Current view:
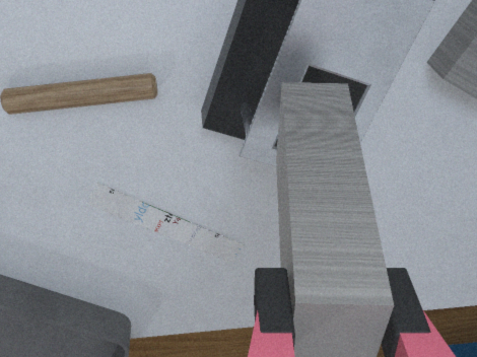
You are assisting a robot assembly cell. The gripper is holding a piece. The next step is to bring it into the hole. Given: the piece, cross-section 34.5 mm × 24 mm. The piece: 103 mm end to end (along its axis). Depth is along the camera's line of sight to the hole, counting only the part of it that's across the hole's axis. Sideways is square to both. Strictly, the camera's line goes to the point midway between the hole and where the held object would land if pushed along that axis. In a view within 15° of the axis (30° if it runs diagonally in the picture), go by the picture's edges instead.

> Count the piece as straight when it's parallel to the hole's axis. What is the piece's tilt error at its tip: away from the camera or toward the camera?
The tip is off by 5° toward the camera.

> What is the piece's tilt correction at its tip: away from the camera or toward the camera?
The tip needs 5° away from the camera.

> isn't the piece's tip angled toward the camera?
yes

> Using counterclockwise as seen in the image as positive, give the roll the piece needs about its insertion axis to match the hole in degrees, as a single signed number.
-19

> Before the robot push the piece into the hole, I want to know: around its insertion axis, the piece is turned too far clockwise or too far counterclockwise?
Too far counterclockwise

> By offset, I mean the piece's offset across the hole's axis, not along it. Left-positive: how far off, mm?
4.6 mm

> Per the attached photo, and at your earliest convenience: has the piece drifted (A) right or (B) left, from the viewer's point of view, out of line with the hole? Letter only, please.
B

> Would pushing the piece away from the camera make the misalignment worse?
No

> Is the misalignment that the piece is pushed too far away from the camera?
No

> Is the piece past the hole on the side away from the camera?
No

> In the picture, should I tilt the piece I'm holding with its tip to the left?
Yes

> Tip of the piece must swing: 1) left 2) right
1
